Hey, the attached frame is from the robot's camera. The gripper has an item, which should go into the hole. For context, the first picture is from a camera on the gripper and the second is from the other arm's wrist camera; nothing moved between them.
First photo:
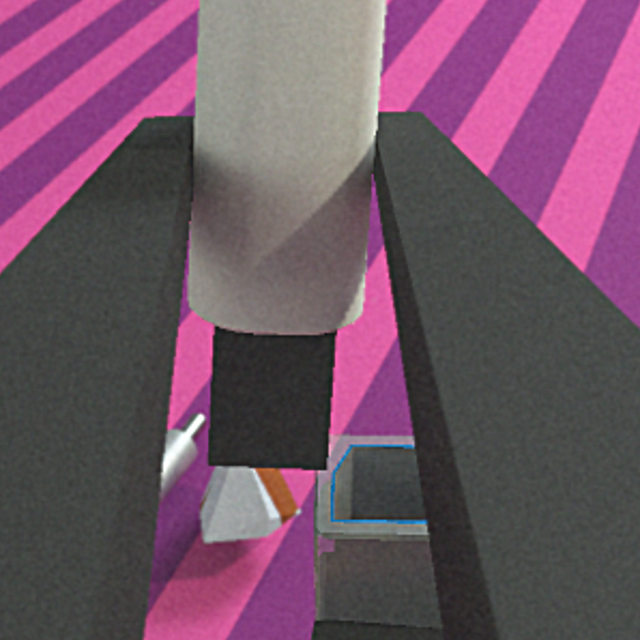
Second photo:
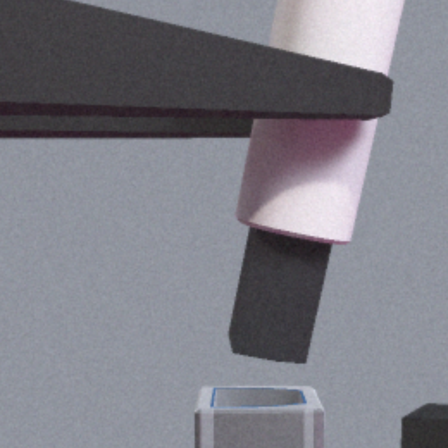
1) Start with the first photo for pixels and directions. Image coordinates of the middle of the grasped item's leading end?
[267, 443]
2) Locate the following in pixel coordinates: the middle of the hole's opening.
[395, 482]
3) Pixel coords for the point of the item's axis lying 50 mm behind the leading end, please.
[292, 7]
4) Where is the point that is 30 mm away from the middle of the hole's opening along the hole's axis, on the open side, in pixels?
[399, 258]
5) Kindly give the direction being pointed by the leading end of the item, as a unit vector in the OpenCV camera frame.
[-0.06, 0.97, 0.22]
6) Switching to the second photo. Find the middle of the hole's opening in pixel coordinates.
[258, 397]
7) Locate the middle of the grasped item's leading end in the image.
[266, 350]
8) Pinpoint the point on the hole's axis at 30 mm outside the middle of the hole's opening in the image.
[257, 154]
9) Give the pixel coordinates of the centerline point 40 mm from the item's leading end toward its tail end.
[327, 58]
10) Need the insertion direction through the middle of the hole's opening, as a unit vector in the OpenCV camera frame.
[0.00, 0.99, 0.17]
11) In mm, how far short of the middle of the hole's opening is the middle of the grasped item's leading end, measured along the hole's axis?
4 mm
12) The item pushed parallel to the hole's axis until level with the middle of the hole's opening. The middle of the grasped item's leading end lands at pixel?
[266, 379]
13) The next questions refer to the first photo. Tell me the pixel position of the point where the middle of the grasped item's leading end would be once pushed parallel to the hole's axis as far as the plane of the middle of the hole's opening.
[268, 471]
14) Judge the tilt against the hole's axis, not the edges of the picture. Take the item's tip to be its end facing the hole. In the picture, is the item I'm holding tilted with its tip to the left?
Yes
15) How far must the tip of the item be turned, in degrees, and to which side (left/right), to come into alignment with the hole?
4 degrees, right
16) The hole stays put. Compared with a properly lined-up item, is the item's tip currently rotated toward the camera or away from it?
The tip is rotated 12° toward the camera.
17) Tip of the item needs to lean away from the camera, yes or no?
Yes
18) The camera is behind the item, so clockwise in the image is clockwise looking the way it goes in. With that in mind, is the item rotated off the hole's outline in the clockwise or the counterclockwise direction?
It's rotated off in the counterclockwise direction.
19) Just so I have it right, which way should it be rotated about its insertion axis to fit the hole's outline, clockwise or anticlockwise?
Clockwise
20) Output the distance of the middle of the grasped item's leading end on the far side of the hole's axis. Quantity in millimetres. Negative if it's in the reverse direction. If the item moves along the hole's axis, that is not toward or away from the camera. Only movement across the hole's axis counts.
2
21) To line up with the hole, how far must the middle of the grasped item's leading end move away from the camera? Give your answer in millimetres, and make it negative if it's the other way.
-2
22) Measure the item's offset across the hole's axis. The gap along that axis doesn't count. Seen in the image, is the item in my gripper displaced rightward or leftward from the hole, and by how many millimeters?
Leftward, 14 mm
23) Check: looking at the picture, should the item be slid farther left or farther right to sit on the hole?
Farther right
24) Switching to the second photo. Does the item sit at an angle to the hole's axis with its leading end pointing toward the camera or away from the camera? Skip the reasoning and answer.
Away
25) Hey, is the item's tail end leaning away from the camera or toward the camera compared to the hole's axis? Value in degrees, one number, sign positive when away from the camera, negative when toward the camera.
-4
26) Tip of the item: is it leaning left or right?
Left.
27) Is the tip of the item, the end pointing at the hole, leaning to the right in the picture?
No
